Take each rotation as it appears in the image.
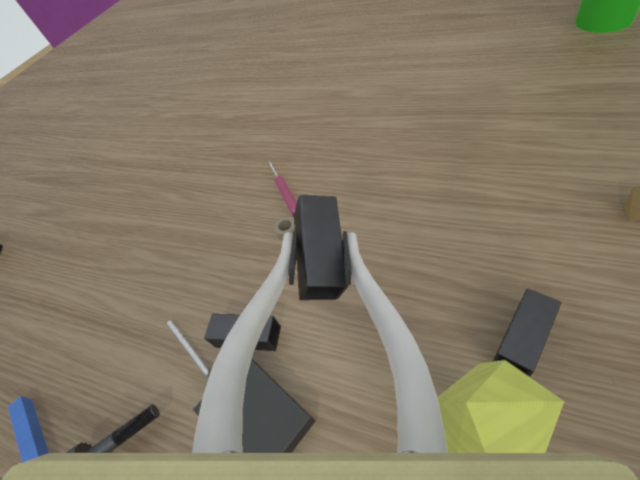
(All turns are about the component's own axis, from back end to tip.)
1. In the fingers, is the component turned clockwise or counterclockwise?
clockwise
